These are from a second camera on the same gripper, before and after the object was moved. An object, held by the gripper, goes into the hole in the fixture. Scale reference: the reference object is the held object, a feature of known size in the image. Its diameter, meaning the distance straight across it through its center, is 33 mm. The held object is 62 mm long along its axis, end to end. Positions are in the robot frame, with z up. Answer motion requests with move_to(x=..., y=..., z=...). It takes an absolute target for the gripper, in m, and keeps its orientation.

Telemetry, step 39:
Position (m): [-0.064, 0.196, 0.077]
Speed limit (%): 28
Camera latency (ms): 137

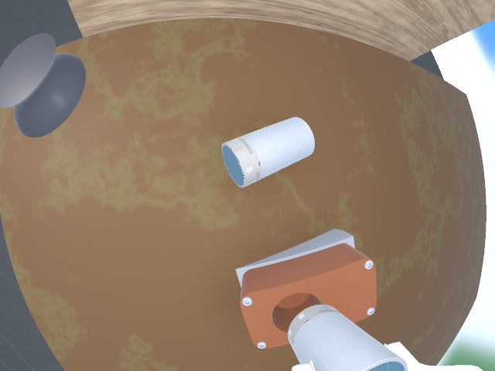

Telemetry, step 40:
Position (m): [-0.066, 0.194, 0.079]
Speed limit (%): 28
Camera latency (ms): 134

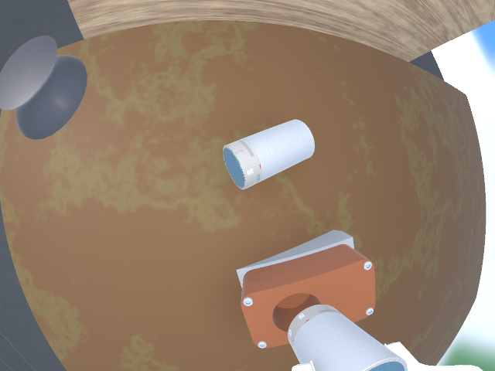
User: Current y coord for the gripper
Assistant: 0.194
